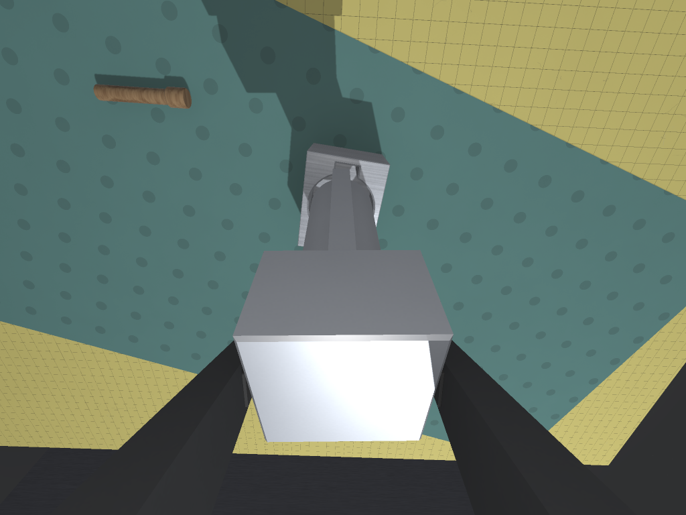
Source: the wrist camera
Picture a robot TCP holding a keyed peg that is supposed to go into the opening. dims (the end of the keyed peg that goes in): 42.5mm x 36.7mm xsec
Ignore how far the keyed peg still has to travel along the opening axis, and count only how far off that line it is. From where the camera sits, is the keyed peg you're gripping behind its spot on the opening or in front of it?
In front
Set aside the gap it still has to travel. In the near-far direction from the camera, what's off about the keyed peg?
It's too near the camera.
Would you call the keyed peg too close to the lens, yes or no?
Yes
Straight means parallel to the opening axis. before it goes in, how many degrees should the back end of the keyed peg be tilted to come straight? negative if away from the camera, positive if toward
+8°
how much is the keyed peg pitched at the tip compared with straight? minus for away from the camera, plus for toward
+8°
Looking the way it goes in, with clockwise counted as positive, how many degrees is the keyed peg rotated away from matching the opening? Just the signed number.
-9
